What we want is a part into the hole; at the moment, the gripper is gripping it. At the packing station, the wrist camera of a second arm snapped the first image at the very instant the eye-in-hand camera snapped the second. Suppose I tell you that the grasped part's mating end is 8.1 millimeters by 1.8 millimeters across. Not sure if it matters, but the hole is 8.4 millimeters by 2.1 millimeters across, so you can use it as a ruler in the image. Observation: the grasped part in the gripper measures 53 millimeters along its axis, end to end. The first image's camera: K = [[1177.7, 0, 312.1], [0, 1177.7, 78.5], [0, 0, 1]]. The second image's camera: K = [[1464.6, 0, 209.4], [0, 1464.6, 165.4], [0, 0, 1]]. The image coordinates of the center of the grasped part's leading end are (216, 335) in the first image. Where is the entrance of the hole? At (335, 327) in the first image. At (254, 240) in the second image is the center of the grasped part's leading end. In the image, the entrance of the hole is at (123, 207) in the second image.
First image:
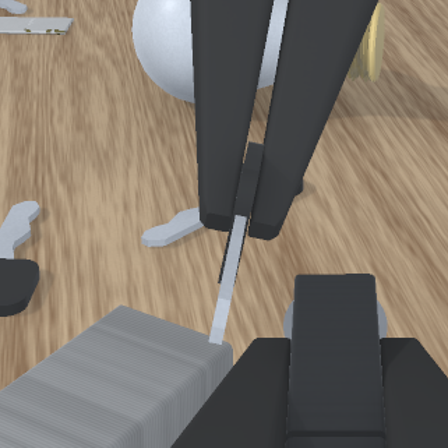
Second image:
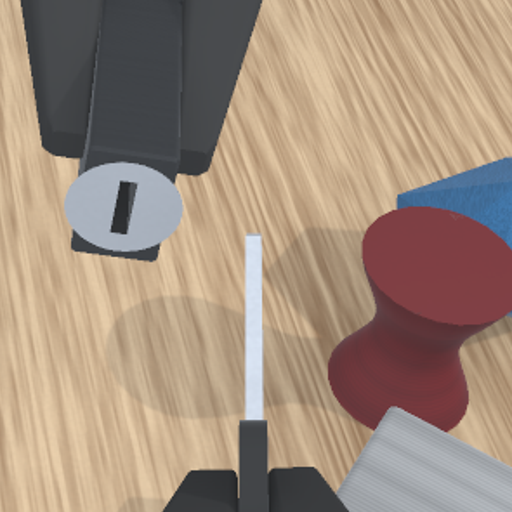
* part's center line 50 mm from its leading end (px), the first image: (245, 194)
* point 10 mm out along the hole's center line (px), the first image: (335, 287)
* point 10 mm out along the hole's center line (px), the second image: (120, 266)
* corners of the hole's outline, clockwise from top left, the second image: (120, 180), (137, 182), (126, 234), (109, 232)
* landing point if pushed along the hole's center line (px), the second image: (253, 237)
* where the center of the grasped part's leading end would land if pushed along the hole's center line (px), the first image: (216, 338)
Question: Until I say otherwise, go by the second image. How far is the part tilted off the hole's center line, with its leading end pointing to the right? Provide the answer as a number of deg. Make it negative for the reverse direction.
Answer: 1.2
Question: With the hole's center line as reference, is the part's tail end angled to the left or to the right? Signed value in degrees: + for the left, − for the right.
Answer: 1.2
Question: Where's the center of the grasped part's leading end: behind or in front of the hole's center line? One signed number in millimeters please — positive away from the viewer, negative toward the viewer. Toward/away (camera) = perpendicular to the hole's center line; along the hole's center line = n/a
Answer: 4.5
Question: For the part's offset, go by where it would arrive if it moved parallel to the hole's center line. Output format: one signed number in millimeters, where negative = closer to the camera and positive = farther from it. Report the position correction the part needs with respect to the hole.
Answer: -4.5
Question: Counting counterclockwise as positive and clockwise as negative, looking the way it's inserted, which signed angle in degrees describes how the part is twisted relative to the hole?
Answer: 13.2°
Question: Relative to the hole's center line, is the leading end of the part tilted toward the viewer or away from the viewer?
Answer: toward
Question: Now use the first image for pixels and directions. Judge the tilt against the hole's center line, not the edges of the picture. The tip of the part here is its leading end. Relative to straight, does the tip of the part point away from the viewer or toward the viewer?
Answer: toward
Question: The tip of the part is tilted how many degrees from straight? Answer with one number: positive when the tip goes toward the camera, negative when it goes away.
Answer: +4.6°
